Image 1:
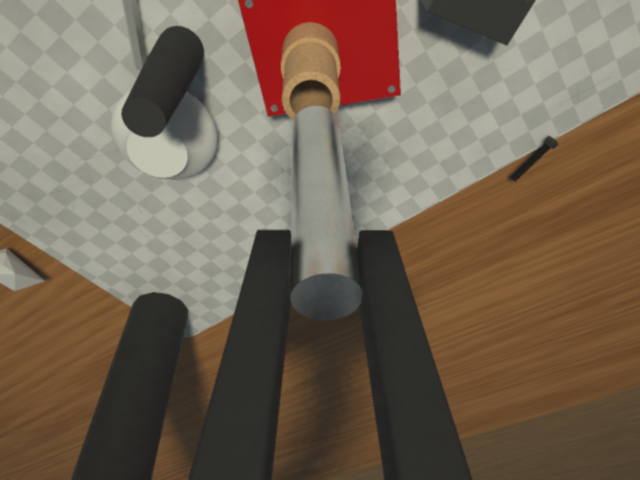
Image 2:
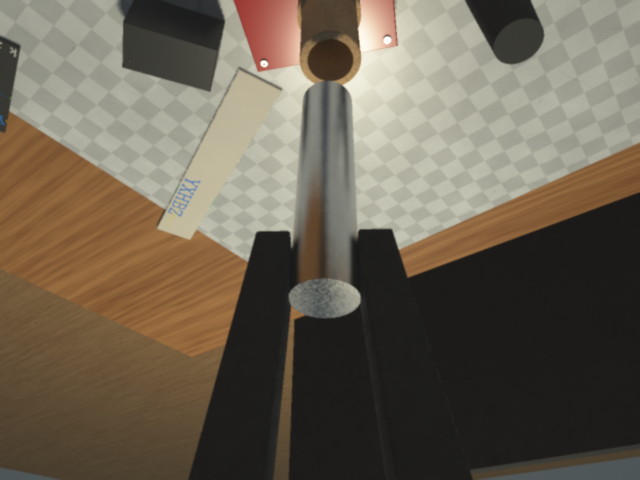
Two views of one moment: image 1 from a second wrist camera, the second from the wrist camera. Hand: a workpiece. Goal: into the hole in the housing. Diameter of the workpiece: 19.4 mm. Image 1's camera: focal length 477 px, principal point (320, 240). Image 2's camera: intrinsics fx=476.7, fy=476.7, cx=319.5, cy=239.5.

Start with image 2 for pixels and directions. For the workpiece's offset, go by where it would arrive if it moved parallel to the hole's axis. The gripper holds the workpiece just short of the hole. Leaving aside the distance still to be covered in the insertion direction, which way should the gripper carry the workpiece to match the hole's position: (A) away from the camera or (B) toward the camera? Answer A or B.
B
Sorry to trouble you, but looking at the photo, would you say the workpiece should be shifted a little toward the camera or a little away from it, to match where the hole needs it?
toward
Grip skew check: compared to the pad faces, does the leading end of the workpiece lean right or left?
Right
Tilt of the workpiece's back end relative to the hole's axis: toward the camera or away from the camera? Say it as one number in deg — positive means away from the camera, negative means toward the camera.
-1.3
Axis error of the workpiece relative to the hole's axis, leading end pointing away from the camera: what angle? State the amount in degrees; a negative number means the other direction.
1.3
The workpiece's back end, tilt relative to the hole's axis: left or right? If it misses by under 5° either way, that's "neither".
neither
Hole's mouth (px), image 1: (311, 100)
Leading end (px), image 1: (315, 127)
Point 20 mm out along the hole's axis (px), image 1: (311, 121)
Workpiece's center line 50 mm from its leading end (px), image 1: (320, 204)
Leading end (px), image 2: (327, 103)
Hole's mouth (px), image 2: (330, 61)
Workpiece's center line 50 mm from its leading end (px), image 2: (326, 193)
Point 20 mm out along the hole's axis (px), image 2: (331, 88)
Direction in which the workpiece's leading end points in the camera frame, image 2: [0.02, -0.77, 0.64]
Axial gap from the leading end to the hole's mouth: 27.7 mm
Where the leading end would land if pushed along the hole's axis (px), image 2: (326, 63)
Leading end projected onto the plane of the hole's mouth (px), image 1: (314, 97)
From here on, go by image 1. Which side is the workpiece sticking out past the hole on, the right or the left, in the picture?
right
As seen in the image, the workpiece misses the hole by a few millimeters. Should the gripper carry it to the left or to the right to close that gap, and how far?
To the left, 1.7 mm
